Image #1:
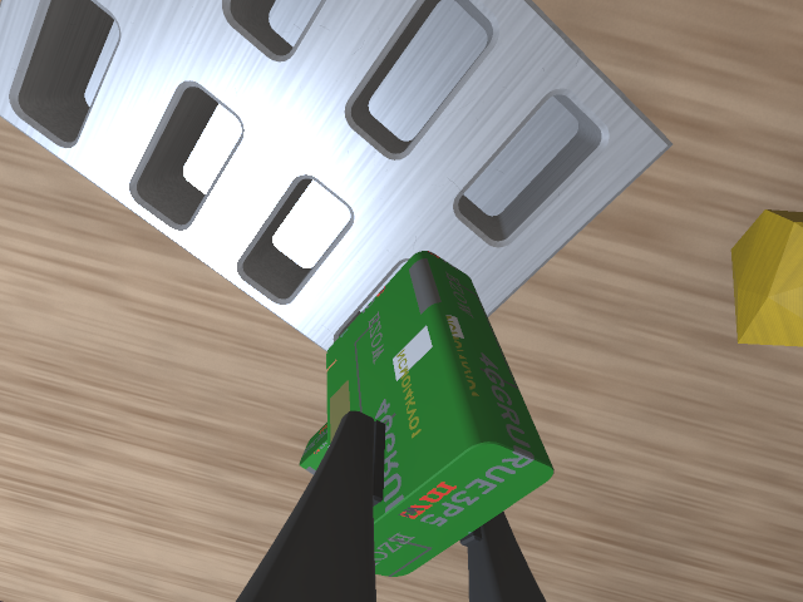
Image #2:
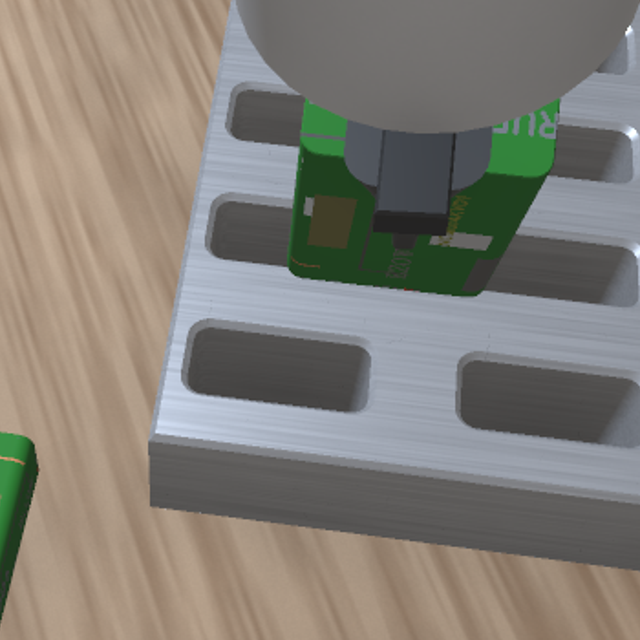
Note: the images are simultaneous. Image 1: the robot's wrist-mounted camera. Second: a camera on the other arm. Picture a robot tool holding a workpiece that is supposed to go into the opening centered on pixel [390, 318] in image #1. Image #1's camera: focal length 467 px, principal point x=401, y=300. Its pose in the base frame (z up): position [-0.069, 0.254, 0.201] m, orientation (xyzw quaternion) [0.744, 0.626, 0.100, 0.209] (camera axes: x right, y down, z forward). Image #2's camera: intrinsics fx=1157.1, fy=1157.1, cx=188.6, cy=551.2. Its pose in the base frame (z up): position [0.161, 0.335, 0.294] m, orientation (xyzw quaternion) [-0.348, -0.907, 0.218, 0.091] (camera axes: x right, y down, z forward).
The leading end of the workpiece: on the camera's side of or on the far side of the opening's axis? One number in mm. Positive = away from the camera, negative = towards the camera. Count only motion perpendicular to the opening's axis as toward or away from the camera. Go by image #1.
-23.4

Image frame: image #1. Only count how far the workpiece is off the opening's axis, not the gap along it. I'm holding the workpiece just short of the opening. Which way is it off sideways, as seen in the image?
Right.

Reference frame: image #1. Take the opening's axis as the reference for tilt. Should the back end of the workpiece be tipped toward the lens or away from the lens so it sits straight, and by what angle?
Toward the lens, 9°

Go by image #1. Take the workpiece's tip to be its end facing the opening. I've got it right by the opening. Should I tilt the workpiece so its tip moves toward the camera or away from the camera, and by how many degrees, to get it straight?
Tip away from the camera, 9°
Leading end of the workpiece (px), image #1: x=396, y=320
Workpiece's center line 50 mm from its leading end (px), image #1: x=426, y=471
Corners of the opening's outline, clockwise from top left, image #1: x=407, y=257, x=453, y=294, x=375, y=372, x=333, y=341
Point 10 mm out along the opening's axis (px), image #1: x=387, y=331
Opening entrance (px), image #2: x=280, y=365
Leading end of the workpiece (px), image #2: x=388, y=246
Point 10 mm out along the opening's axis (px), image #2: x=283, y=342
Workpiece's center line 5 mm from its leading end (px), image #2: x=391, y=237
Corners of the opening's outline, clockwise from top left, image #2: x=196, y=321, x=373, y=343, x=367, y=411, x=184, y=388
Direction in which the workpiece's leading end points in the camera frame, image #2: [0.04, 0.16, 0.99]
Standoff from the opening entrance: 41.5 mm
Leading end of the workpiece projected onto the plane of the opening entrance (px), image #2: x=363, y=351
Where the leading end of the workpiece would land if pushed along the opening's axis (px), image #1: x=410, y=267
